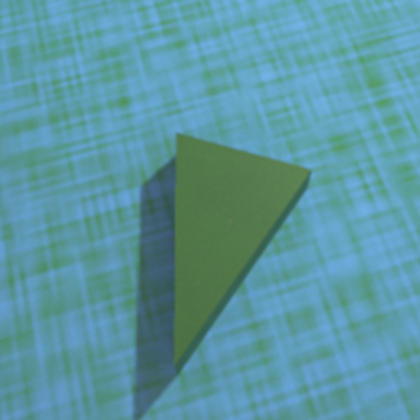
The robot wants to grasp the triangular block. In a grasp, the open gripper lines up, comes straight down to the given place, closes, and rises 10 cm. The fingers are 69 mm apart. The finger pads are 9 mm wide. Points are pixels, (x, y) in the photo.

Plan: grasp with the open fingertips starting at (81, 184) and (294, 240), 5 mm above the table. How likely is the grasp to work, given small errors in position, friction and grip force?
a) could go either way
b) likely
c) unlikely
b
